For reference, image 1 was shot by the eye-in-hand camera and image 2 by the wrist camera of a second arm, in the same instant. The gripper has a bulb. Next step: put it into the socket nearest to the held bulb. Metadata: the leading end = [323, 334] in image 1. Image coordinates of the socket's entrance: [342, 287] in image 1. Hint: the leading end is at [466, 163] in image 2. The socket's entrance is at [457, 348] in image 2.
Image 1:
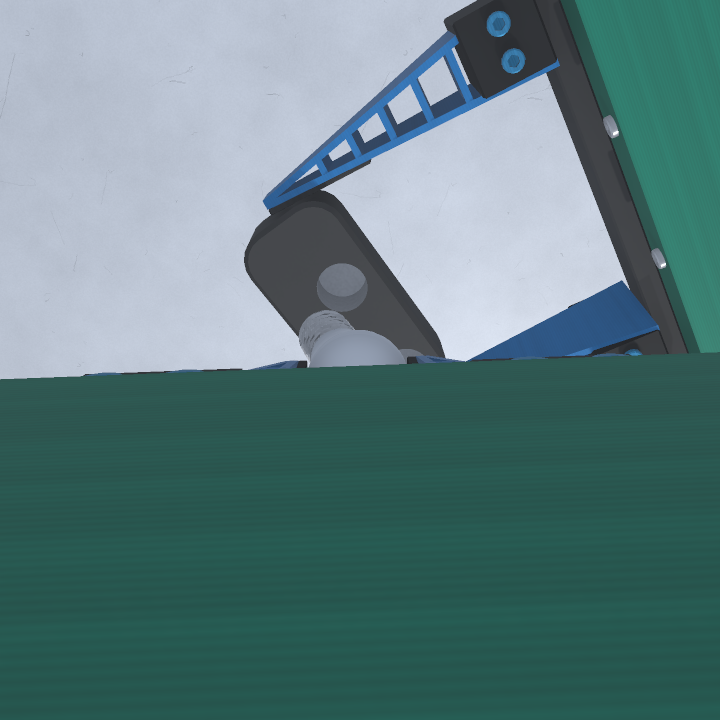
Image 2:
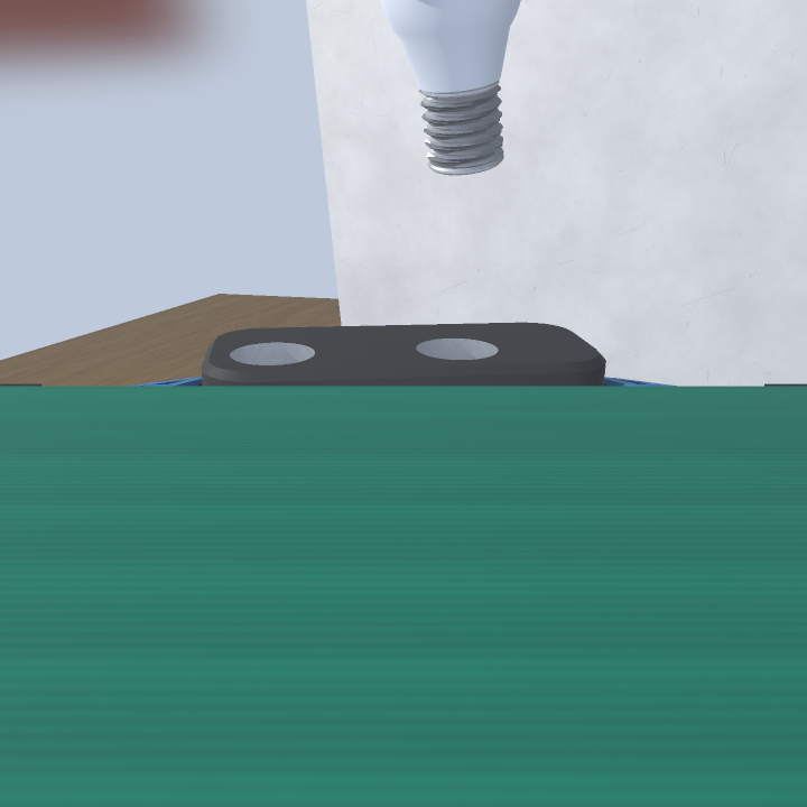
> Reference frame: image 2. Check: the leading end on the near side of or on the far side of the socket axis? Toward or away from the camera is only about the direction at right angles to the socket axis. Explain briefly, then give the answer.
Image 2: leading end at [466, 163], socket at [457, 348]
Image 1: leading end at [323, 334], socket at [342, 287]
Let g be the gap along the axis, d the offset away from image 2's camera, and s the offset to the right in image 2
s ≈ 0.4 mm
In image 2 it looks 28.4 mm out along the axis: 0.96 g + 0.26 d = 28.4
In image 1 it looks -3.9 mm across the axis (right is positive): -0.91 d - 0.42 s = -3.9
Solving: g = 28.5 mm, d = 4.1 mm
Answer: far side
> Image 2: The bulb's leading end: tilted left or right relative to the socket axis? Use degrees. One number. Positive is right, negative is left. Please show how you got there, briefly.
Leading end at [466, 163]
20 mm back along its center line: [454, 21]
If it were straight, that would be at [471, 19]
The difference has a component of 16.6 px left
At about 7.05 px/mm, that's 16.6 / 7.05 = 2.4 mm
Its tail end leans asin(2.4 / 20) = 7° that way, so its leading end points right
Answer: 7
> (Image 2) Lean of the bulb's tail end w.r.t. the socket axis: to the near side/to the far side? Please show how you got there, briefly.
If it were straight, the bulb would be seen about 88° from end-on
It's seen about 72° from end-on
Its tail end leans 88 - 72 = 16° to the near side, so its leading end points to the far side
Answer: near side
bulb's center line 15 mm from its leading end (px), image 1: [343, 361]
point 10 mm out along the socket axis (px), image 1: [342, 300]
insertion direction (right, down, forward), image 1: [-0.02, -0.41, 0.91]
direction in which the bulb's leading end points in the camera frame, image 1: [-0.31, -0.39, 0.87]
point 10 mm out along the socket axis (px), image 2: [459, 286]
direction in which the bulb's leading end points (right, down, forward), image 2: [0.13, 0.82, 0.55]
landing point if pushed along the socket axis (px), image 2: [459, 342]
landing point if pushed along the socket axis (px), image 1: [326, 292]
